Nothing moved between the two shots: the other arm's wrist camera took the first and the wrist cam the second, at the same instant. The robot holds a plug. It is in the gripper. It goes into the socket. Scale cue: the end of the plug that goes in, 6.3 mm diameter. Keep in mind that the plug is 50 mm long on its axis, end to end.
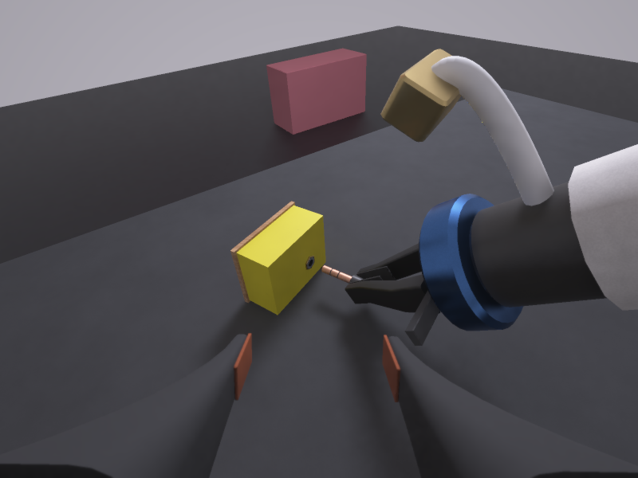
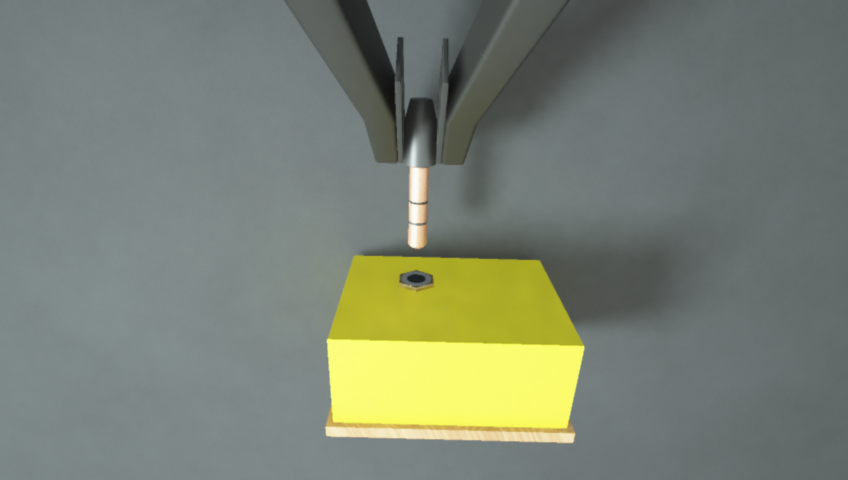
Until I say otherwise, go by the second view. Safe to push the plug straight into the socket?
Yes. It's lined up and straight, so push it straight in.
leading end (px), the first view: (322, 268)
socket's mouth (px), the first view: (310, 262)
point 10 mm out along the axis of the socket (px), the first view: (320, 266)
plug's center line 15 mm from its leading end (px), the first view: (337, 274)
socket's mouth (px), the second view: (416, 278)
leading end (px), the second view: (417, 245)
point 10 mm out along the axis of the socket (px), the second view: (416, 254)
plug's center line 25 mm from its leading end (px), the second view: (419, 177)
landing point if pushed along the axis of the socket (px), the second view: (416, 278)
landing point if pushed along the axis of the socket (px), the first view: (310, 263)
